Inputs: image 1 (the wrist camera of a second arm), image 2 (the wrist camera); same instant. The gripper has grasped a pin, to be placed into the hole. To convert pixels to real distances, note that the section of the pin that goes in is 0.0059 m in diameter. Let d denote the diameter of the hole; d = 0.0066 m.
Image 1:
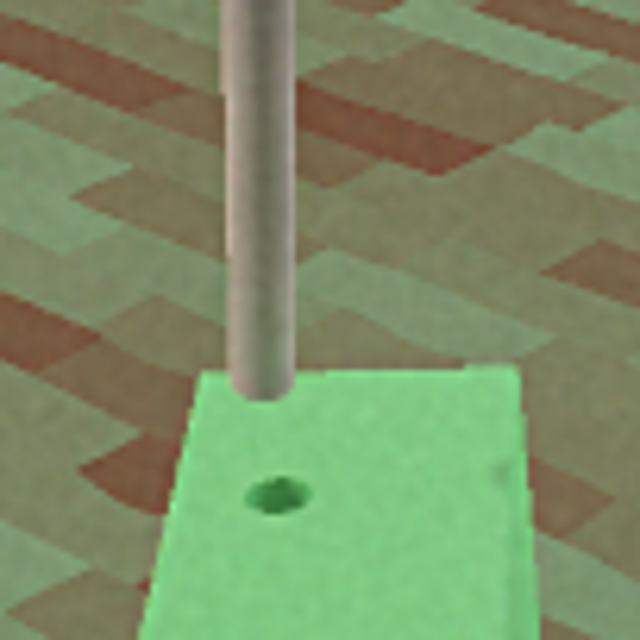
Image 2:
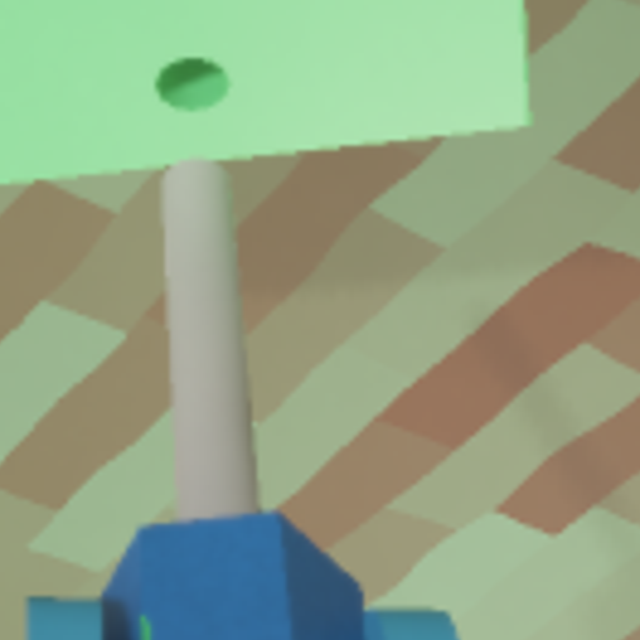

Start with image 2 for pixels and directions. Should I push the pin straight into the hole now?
No. Tilt the pin's tail end 8° away from the camera, pivoting on its leading end. Then guide it straight in.
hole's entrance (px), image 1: (279, 495)
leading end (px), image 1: (261, 386)
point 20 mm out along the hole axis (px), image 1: (248, 307)
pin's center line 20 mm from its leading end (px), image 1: (260, 188)
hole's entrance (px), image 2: (192, 84)
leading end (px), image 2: (196, 182)
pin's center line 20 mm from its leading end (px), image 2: (207, 352)
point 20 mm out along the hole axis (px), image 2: (201, 258)
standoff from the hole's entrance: 11.8 mm
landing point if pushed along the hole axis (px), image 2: (191, 84)
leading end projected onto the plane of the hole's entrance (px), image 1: (279, 495)
